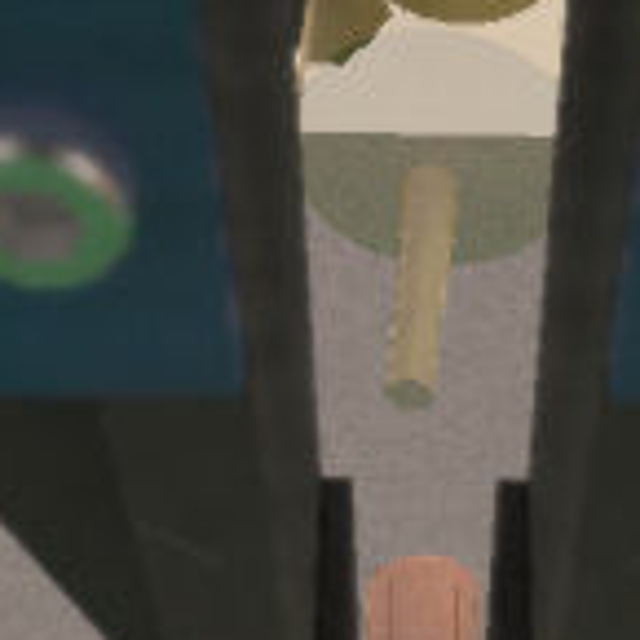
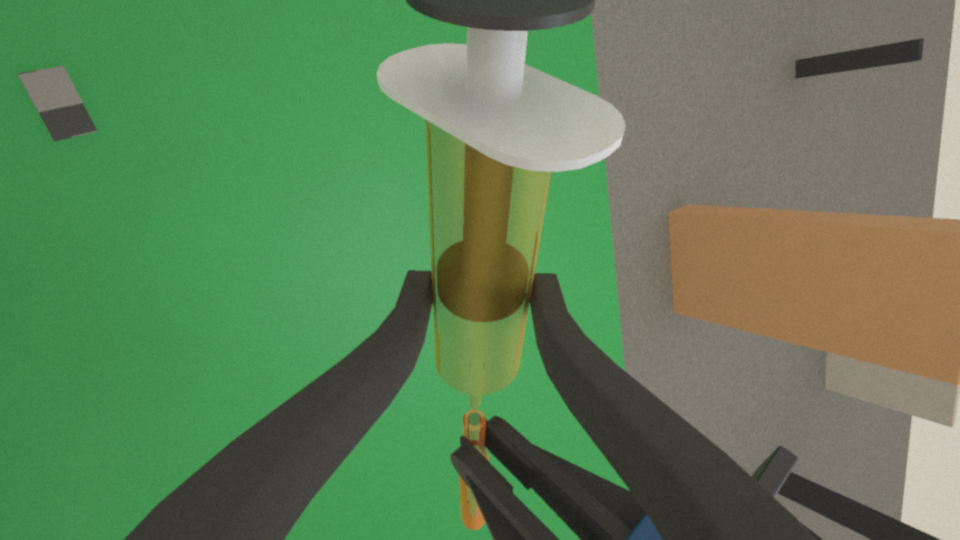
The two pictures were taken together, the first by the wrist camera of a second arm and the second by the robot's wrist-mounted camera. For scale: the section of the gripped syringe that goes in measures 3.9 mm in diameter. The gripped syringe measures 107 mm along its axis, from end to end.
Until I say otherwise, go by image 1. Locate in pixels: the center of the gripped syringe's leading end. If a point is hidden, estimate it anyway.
[408, 394]

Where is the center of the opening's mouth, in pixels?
[423, 583]

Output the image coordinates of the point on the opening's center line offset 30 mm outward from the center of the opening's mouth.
[426, 222]

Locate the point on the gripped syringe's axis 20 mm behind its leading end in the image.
[432, 176]

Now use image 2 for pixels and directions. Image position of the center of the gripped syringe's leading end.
[474, 403]

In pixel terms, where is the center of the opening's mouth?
[474, 418]

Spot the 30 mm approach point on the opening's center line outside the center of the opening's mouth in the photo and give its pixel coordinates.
[474, 369]

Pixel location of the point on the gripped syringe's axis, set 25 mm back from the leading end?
[477, 350]

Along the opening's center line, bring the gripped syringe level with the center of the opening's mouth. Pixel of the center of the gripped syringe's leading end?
[474, 423]

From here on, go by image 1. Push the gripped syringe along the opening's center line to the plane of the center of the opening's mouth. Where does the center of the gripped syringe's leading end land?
[406, 572]

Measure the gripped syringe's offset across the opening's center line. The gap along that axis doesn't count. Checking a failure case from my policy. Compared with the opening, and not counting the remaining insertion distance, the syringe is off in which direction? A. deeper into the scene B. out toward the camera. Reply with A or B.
B

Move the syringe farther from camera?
Yes

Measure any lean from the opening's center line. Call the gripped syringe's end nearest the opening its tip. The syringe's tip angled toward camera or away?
toward

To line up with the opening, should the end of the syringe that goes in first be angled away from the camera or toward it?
away

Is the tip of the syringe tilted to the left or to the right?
The tip is tilted to the left.

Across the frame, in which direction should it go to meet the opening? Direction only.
right

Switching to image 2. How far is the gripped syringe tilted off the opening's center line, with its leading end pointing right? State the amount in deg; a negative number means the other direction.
-2

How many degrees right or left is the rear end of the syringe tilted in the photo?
2° right.
